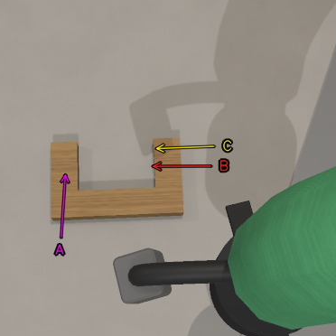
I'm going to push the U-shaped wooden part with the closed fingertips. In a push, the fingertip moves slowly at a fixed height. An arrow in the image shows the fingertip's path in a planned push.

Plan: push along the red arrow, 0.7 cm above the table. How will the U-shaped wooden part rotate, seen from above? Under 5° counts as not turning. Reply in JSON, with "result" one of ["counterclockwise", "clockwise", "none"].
{"result": "counterclockwise"}
